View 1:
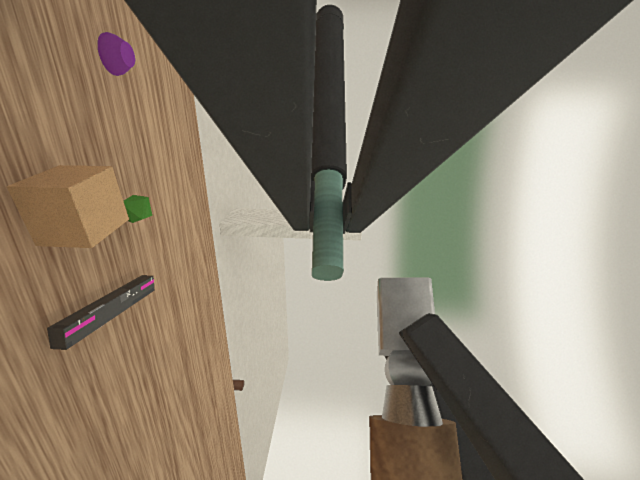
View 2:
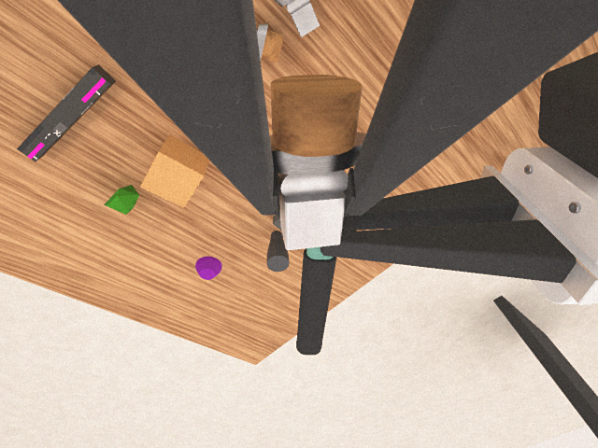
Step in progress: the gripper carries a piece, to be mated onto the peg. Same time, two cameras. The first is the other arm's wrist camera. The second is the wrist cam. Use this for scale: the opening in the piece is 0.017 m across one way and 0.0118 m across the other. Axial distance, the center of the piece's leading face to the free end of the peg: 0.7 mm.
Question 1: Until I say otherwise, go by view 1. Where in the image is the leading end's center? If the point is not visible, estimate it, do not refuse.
(401, 286)

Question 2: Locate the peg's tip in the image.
(327, 273)

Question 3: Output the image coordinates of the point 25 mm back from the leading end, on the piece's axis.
(406, 360)

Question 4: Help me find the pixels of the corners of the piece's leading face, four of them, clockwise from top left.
(377, 277), (431, 277), (421, 294), (376, 294)

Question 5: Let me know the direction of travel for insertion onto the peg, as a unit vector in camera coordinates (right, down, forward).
[0.02, -0.89, 0.45]

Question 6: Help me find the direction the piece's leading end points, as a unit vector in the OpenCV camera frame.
[0.04, -0.91, 0.42]

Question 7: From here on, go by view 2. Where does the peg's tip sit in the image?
(327, 199)

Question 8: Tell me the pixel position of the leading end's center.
(309, 234)

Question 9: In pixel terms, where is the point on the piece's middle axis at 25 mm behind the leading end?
(311, 183)

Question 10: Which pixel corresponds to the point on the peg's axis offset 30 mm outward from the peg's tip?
(334, 142)

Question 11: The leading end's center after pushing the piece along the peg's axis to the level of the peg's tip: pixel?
(309, 235)

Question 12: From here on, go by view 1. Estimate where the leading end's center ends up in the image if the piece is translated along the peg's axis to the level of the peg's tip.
(401, 284)

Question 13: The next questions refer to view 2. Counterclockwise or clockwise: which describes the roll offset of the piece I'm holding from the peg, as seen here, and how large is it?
Counterclockwise, 10°.

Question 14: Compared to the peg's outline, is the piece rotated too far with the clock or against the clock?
against

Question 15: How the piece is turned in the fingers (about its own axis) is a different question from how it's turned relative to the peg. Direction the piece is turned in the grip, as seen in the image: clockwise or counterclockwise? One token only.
counterclockwise

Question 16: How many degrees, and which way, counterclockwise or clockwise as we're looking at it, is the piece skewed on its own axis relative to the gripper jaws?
10 degrees counterclockwise

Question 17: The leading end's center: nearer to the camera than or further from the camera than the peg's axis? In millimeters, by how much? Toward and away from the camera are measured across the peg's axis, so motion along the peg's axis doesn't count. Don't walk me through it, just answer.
28.6 mm nearer

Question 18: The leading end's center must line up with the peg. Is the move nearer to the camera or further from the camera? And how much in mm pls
28.6 mm further

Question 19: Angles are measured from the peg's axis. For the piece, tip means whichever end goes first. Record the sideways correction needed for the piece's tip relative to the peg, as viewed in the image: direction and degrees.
Left, 2°

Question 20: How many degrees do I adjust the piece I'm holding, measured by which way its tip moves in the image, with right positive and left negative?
-2°

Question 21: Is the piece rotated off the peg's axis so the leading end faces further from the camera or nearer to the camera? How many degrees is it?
1 degree nearer

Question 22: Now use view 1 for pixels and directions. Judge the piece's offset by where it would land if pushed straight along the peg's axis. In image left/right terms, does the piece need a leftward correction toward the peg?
Yes
